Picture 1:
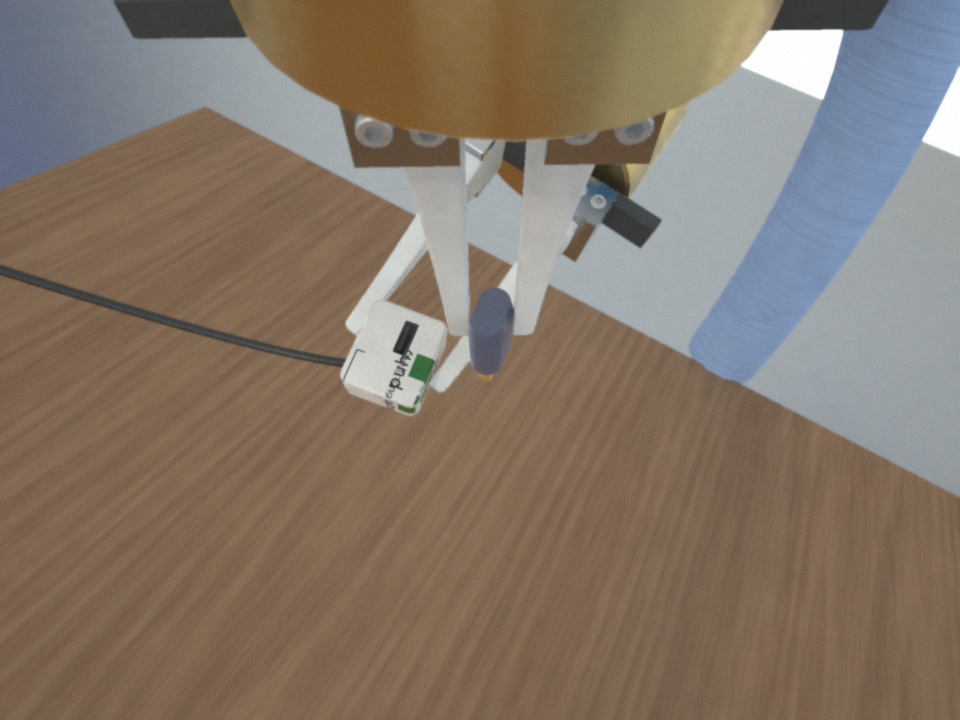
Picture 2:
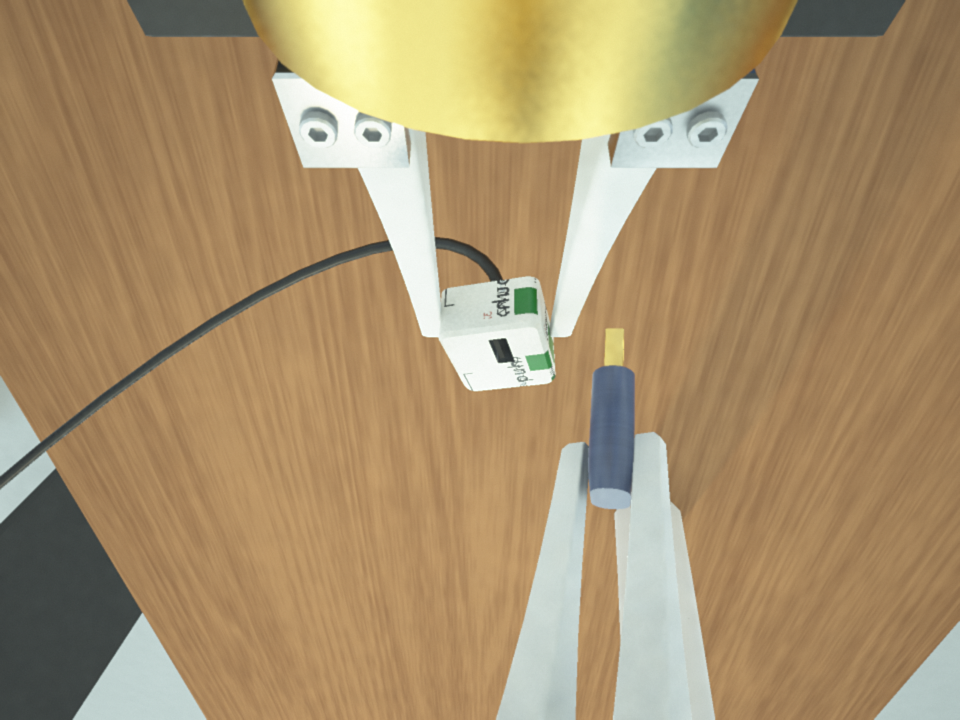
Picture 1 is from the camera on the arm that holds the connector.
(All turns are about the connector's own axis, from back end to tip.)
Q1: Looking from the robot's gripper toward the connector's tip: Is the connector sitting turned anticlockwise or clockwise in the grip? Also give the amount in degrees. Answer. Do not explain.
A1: 23° clockwise
